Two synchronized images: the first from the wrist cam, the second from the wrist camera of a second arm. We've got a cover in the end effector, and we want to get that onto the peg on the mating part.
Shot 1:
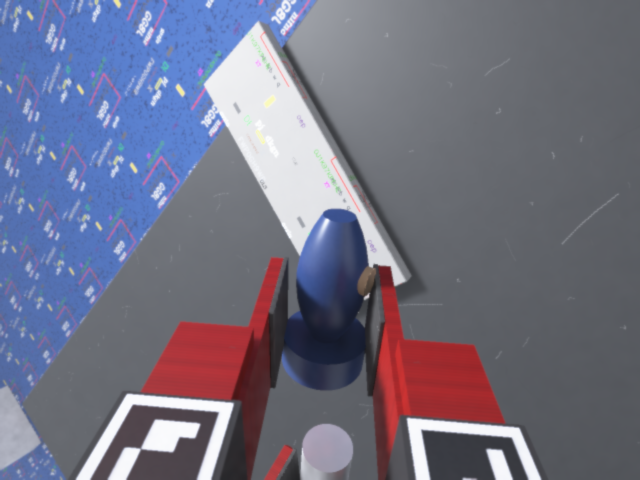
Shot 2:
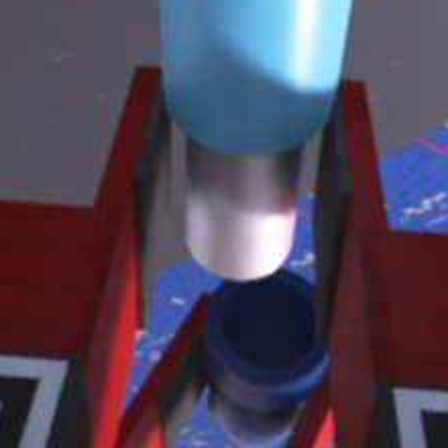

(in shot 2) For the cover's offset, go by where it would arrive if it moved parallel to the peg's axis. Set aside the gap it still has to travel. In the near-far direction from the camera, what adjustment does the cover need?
Move it nearer the camera.
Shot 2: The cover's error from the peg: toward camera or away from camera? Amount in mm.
Away from camera, 4.0 mm.
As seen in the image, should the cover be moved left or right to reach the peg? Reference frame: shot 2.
Left
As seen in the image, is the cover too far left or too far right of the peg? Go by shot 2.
Too far right
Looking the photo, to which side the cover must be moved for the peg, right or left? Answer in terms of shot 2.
Left
